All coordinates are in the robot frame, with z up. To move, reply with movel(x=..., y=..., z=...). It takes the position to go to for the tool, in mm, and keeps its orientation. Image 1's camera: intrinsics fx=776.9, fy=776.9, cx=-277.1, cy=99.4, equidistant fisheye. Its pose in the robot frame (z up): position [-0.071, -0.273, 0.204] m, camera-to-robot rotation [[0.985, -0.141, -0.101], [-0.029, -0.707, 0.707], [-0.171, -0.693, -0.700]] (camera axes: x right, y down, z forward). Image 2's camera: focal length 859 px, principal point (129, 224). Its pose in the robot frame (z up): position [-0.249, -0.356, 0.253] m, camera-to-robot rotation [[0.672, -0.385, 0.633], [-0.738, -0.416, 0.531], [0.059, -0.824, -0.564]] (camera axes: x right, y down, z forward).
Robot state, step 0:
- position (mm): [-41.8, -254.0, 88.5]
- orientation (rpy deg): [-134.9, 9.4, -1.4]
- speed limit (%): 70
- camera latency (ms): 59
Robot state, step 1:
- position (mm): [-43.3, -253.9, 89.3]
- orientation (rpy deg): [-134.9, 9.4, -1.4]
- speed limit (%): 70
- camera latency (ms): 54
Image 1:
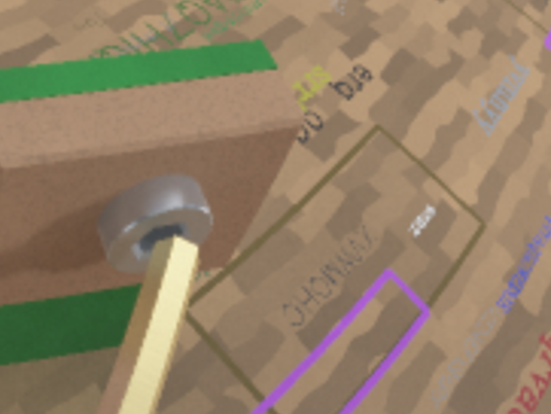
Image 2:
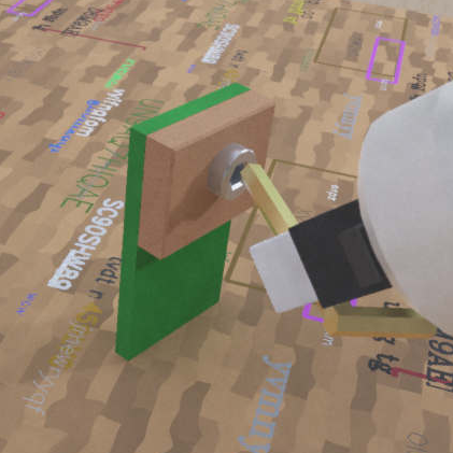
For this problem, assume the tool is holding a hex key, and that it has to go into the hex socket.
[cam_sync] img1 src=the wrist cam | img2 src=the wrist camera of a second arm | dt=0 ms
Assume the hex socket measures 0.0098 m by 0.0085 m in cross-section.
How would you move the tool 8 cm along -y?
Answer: movel(x=-43.3, y=-333.9, z=89.3)
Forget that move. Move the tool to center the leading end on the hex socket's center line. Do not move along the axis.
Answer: movel(x=-44.4, y=-253.9, z=86.5)
